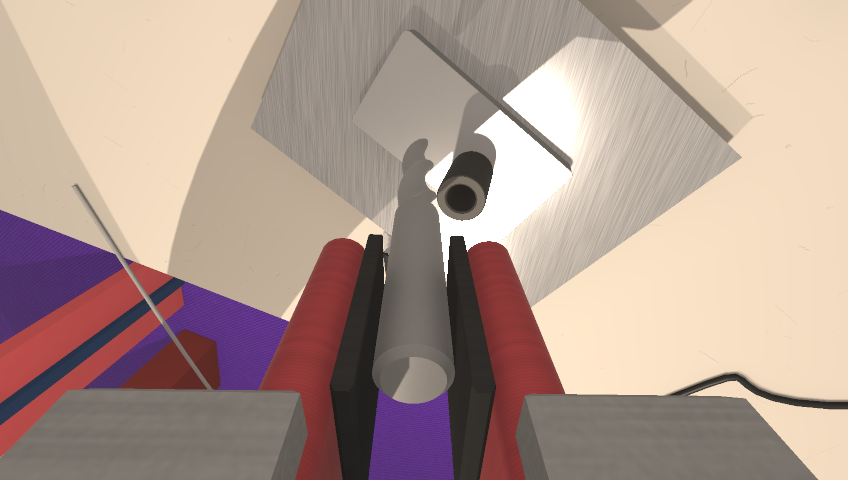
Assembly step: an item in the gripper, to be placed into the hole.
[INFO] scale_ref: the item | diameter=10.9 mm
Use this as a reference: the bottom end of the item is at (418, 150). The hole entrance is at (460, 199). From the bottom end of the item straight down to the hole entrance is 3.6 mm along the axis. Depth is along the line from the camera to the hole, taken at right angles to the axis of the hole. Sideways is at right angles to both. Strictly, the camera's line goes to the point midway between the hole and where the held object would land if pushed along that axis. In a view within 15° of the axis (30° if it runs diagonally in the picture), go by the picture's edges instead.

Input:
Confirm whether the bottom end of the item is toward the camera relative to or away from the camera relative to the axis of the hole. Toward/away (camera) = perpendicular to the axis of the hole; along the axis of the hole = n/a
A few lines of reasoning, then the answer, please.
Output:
Leading end at (418, 150), hole at (460, 199)
Gap along the axis ≈ 3.6 mm
Pushed straight in, it lands at (420, 147)
Its miss has a component of 23.7 px toward the camera
Scale that way ≈ 2.3 px/mm
Offset = 23.7 / 2.3 = 10.3 mm
Answer: toward
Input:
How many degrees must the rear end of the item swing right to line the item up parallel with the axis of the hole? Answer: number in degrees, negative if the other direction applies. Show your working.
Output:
Leading end at (418, 150)
50 mm back along its center line: (417, 200)
If it were straight, that would be at (371, 204)
The difference has a component of 38.4 px right
At about 3.71 px/mm, that's 38.4 / 3.71 = 10.4 mm
Its rear end leans asin(10.4 / 50) = 12° that way, so its leading end points left
Answer: -12
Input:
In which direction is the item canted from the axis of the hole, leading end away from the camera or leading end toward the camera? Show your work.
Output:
Leading end at (418, 150)
50 mm back along its center line: (417, 200)
If it were straight, that would be at (371, 204)
The difference has a component of 23.7 px toward the camera
At about 3.16 px/mm, that's 23.7 / 3.16 = 7.5 mm
Its rear end leans asin(7.5 / 50) = 9° that way, so its leading end points away from the camera
Answer: away
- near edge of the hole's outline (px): (468, 187)
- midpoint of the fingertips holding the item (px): (415, 287)
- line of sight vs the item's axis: 15°
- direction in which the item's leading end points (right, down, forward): [-0.01, -0.48, 0.88]
